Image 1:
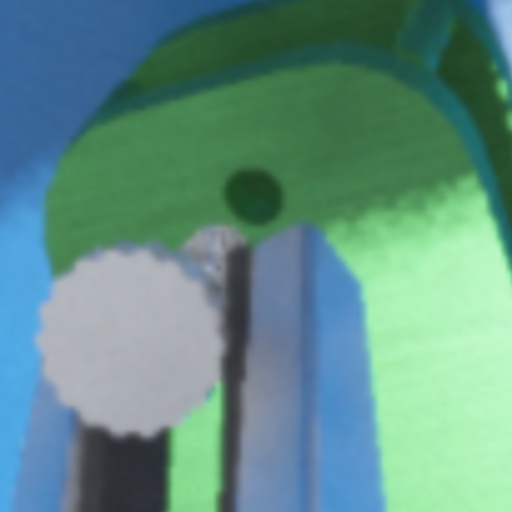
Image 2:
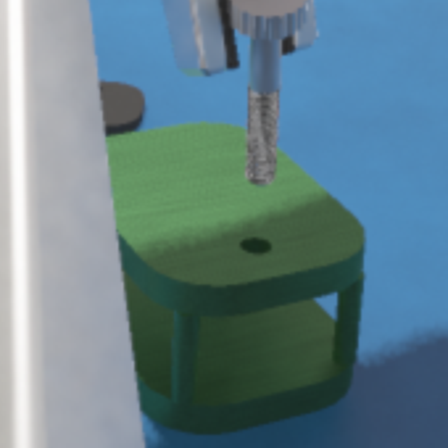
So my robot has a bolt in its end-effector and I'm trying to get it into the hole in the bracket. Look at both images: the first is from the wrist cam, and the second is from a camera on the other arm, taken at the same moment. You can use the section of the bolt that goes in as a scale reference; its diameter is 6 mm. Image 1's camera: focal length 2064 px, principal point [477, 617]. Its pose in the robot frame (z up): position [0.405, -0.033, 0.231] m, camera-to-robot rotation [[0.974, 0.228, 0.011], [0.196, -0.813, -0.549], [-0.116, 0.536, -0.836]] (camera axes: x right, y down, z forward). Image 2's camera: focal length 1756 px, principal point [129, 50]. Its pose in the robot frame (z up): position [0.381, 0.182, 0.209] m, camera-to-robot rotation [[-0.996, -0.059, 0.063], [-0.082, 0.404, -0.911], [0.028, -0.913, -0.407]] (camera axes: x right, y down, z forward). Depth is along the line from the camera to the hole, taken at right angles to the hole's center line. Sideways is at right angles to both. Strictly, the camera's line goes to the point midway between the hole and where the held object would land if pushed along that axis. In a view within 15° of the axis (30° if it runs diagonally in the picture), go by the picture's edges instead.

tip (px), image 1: [221, 255]
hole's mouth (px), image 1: [254, 196]
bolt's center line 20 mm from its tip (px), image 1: [184, 290]
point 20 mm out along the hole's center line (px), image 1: [210, 274]
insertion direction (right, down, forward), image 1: [0.12, -0.54, 0.84]
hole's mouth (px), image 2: [256, 245]
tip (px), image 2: [260, 176]
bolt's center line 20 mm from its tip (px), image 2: [263, 96]
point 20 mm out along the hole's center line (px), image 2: [262, 155]
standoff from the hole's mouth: 15.5 mm
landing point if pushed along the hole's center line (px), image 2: [255, 245]
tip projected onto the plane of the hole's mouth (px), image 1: [254, 196]
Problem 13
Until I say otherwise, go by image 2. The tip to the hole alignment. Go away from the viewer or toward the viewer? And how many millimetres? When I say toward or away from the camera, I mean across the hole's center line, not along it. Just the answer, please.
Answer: 0.0 mm
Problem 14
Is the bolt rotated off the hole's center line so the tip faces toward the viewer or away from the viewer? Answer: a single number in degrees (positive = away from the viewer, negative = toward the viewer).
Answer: 15
